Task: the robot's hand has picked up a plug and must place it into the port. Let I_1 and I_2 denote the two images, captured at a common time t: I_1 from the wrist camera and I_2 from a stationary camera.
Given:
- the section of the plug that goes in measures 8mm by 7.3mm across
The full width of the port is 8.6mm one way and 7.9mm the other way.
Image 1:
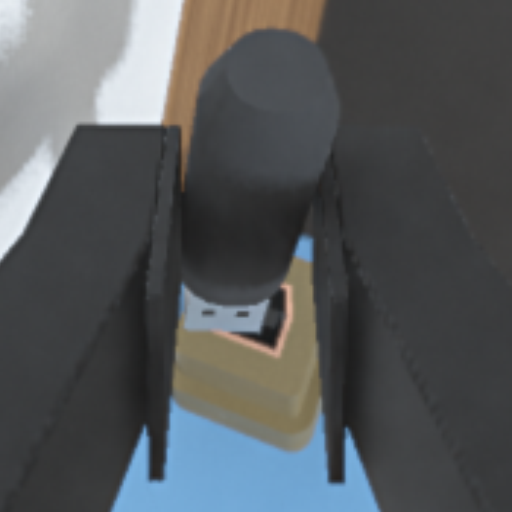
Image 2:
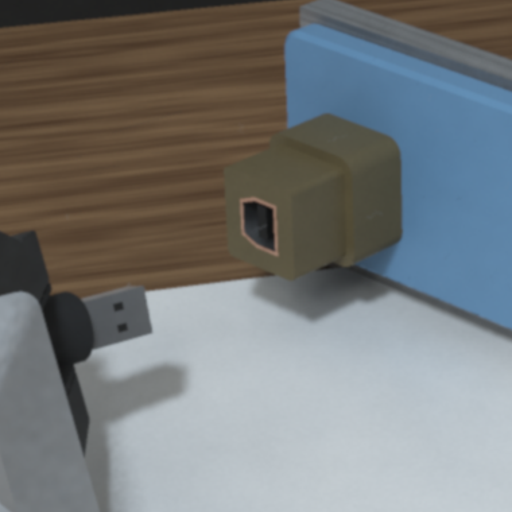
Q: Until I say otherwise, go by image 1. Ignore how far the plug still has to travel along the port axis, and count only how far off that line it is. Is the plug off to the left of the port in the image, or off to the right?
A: It's off to the left.
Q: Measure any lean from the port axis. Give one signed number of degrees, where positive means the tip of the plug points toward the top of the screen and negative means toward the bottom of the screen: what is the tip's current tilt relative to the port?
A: -3.7
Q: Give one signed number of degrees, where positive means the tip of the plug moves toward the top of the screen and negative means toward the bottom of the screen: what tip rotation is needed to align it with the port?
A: 3.7
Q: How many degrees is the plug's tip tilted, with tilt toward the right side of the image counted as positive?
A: -7.3°
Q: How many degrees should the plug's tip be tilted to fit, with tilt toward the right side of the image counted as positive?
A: 7.3°
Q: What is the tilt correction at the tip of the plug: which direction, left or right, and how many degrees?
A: Right, 7.3°
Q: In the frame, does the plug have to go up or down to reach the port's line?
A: It has to go up in the frame.
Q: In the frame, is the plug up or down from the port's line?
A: It's down from the line in the frame.
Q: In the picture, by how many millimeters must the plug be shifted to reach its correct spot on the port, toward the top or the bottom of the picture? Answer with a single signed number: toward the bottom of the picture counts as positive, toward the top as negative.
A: -8 mm
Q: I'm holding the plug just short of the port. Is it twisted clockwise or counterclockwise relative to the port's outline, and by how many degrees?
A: Counterclockwise, 20.3 degrees.
